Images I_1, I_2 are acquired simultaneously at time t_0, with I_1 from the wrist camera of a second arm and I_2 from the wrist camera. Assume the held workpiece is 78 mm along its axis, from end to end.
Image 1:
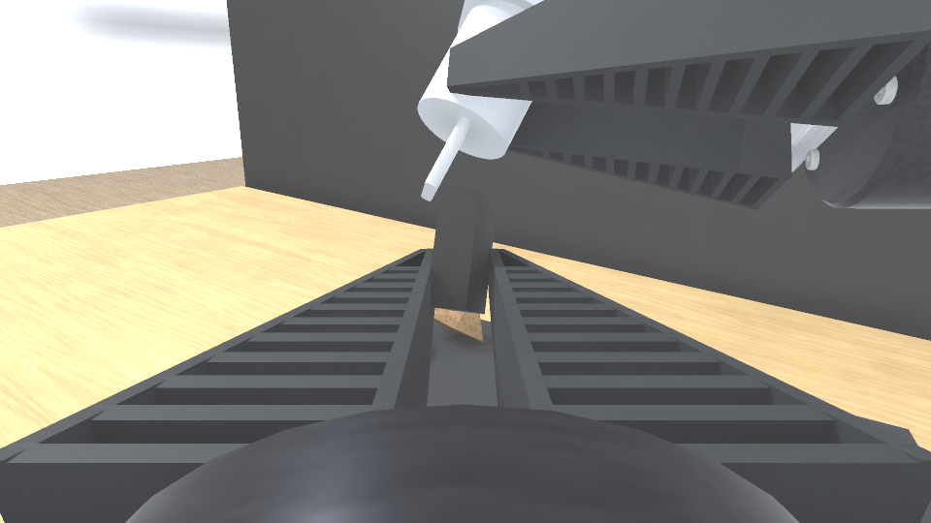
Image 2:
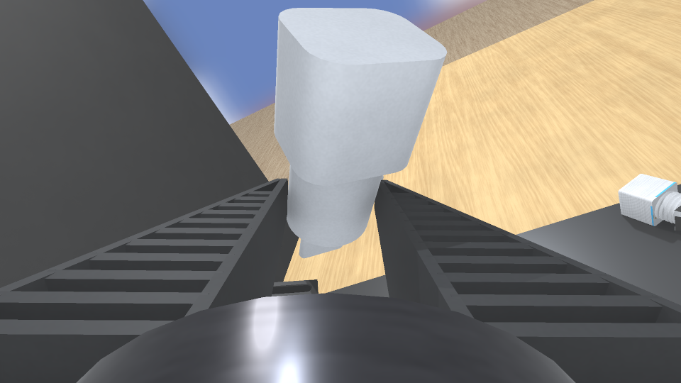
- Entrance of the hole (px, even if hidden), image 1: [471, 201]
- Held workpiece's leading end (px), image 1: [427, 192]
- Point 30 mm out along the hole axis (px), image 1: [486, 73]
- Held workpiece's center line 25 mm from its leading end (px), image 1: [472, 110]
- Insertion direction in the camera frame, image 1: [-0.12, 0.99, -0.11]
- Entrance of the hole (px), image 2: [284, 289]
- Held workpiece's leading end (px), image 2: [321, 250]
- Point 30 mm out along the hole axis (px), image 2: [277, 209]
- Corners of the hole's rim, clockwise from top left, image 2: [258, 287], [310, 284], [310, 291], [257, 294]
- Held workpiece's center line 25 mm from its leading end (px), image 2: [330, 202]
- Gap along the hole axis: 4.8 mm
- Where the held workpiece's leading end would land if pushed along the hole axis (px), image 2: [321, 261]
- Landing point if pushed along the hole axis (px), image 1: [425, 211]
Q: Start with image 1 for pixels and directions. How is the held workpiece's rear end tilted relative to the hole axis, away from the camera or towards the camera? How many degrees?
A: 2.2° away
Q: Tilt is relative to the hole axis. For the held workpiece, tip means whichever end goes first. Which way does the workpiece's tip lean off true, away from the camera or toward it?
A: Toward
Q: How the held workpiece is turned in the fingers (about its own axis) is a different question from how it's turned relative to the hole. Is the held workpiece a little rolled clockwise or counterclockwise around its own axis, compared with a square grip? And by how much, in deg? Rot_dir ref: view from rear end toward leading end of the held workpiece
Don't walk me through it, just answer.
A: 24.6° counterclockwise
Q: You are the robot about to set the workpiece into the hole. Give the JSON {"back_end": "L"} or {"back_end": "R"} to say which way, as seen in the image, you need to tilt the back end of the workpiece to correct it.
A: {"back_end": "L"}
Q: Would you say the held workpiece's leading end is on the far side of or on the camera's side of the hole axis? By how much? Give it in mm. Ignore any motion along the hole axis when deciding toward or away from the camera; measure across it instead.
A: 16.3 mm to the far side
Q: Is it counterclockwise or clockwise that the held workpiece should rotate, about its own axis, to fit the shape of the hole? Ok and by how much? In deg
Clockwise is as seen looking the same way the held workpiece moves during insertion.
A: 20.9° clockwise
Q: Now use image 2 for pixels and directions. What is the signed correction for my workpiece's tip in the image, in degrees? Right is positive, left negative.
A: 6.7°
